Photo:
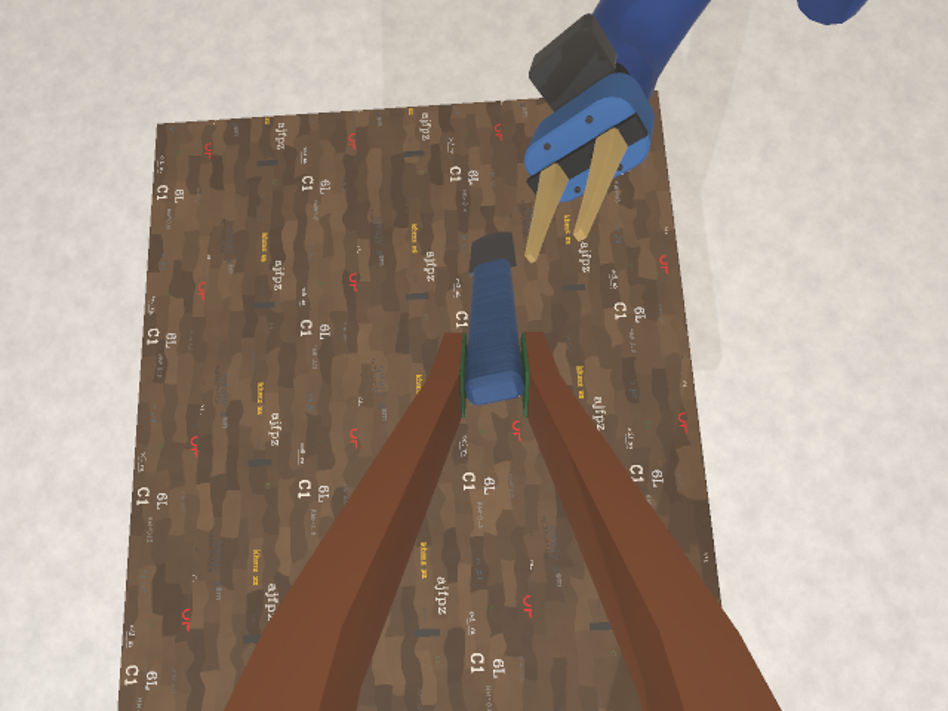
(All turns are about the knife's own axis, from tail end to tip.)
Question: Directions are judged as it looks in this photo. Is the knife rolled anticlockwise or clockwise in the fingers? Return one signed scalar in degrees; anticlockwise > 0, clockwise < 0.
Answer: +14

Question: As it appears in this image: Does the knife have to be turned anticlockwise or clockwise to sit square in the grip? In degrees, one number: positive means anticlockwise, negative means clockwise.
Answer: -14
